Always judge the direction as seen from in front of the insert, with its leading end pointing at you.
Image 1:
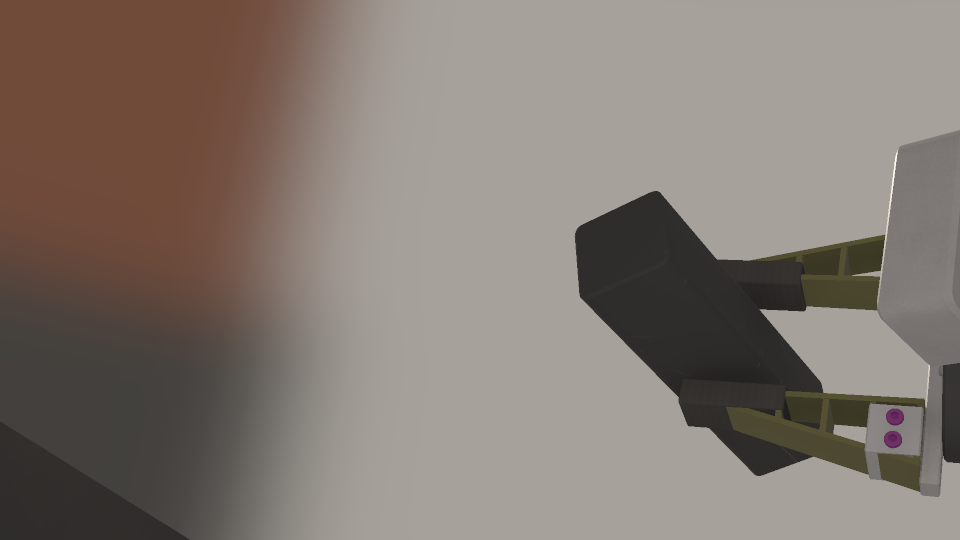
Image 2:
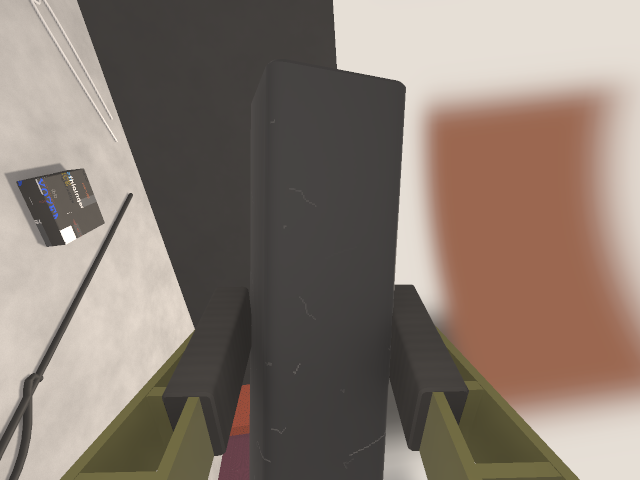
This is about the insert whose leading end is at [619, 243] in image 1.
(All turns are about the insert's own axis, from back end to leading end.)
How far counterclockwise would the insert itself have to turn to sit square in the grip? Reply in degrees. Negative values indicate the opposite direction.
-18.3
